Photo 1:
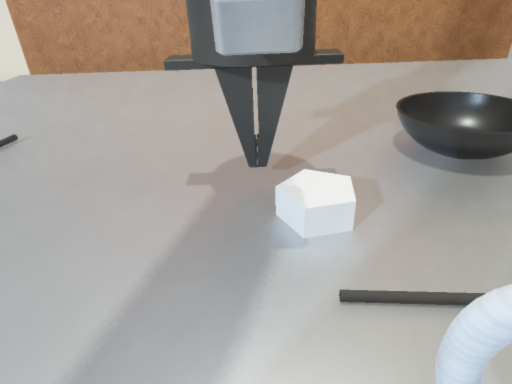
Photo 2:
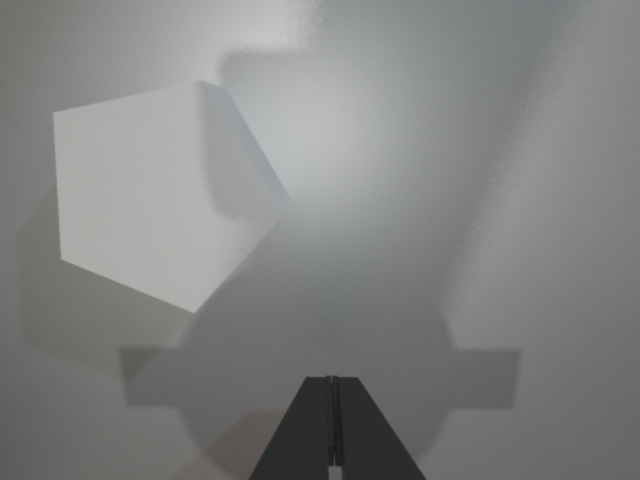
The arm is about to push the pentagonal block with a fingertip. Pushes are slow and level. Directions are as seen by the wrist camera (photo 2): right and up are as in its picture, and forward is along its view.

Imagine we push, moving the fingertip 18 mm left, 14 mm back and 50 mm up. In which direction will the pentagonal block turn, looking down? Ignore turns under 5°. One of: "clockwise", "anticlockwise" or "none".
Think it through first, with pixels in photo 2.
The push goes from (331, 384) to (251, 180).
In photo 2, it goes mostly up.
The center of mass is at (176, 193). Projected to the push's height, it's at (172, 195).
The push's line passes right of the center of mass.
Pushing up, right of the center of mass, turns it counterclockwise.
Answer: anticlockwise

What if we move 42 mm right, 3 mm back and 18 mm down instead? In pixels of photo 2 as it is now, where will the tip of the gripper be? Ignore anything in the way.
(502, 462)

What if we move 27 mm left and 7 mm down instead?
(225, 413)

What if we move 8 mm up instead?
(331, 351)
